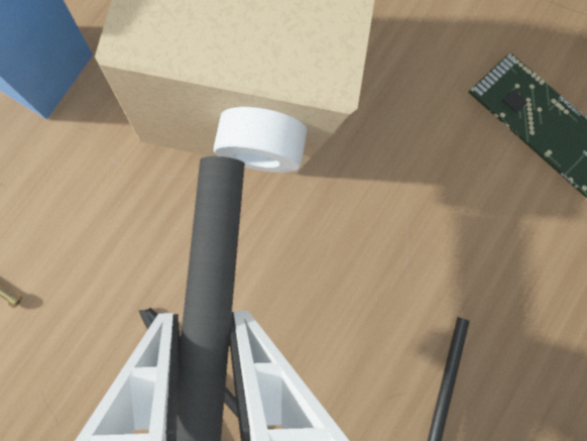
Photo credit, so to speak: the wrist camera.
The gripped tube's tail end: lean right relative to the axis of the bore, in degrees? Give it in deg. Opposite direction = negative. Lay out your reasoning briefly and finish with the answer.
Leading end at (222, 161)
50 mm back along its center line: (201, 377)
If it were straight, that would be at (176, 372)
The difference has a component of 25.1 px right
At about 4.45 px/mm, that's 25.1 / 4.45 = 5.6 mm
Its tail end leans asin(5.6 / 50) = 6° that way, so its leading end points left
Final answer: 6
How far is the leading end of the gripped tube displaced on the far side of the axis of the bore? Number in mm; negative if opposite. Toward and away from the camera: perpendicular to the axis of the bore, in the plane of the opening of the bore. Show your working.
Leading end at (222, 161), bore at (256, 160)
Gap along the axis ≈ 2.5 mm
Pushed straight in, it lands at (224, 152)
Its miss has a component of 1.3 px towards the camera
Scale that way ≈ 0.97 px/mm
Offset = 1.3 / 0.97 = 1.3 mm
Final answer: -1.3
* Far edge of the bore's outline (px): (254, 165)
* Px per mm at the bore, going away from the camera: 1.0
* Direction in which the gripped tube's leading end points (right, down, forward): [0.11, -0.97, 0.22]
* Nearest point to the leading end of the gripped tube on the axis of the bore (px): (254, 169)
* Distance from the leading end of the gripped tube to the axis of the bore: 8.2 mm
